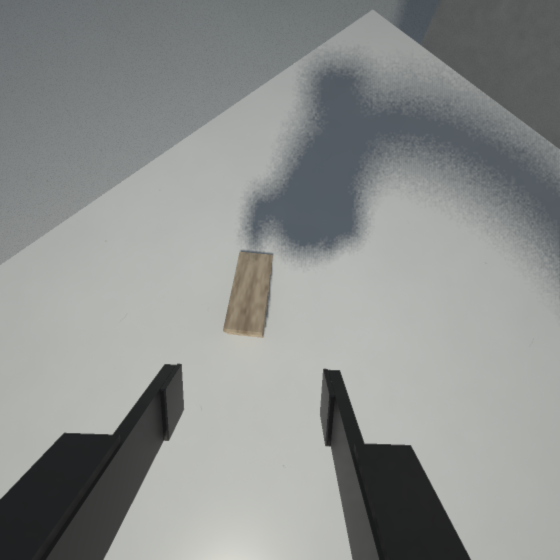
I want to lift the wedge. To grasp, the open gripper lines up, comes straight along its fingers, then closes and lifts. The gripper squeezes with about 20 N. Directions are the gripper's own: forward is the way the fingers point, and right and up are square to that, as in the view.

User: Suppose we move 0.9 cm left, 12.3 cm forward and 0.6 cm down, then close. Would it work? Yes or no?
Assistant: Yes

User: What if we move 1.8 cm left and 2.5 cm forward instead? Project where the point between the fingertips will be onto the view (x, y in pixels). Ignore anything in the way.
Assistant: (220, 356)

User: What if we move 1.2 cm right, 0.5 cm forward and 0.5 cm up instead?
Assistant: (283, 370)
